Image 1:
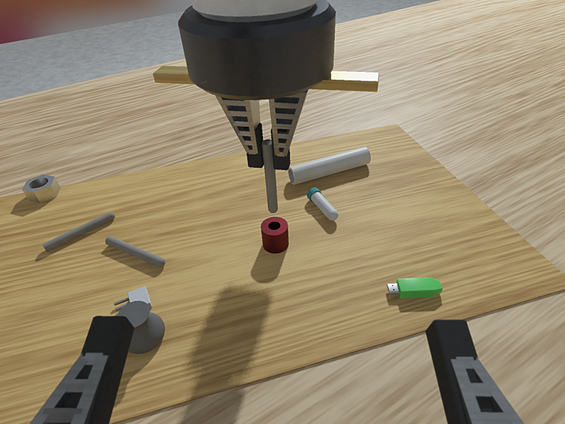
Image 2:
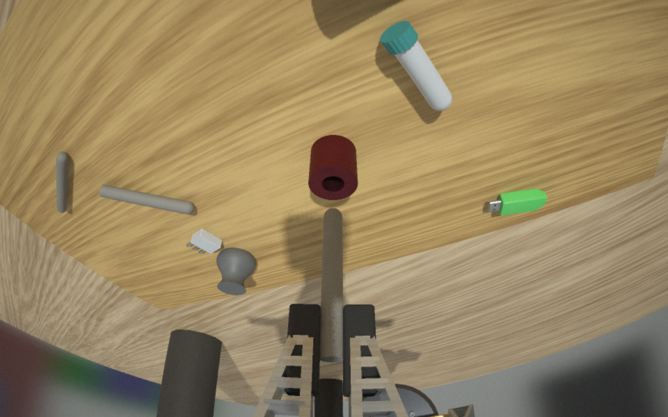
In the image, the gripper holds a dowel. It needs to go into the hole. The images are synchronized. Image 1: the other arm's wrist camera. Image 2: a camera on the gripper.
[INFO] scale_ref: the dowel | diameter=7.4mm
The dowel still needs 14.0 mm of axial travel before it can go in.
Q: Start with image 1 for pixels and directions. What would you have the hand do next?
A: It's lined up and straight, so push it straight in.
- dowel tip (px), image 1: [273, 211]
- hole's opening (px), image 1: [274, 225]
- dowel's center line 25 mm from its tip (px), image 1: [271, 184]
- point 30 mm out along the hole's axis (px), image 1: [271, 194]
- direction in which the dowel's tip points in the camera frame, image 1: [0.05, 0.75, 0.66]
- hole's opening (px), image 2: [333, 184]
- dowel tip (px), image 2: [333, 210]
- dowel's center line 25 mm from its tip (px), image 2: [332, 265]
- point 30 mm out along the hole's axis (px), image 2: [332, 243]
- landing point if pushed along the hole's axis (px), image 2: [333, 184]
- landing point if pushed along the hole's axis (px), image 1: [274, 225]

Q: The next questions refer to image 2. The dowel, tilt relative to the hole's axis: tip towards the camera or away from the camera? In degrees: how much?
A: 0°
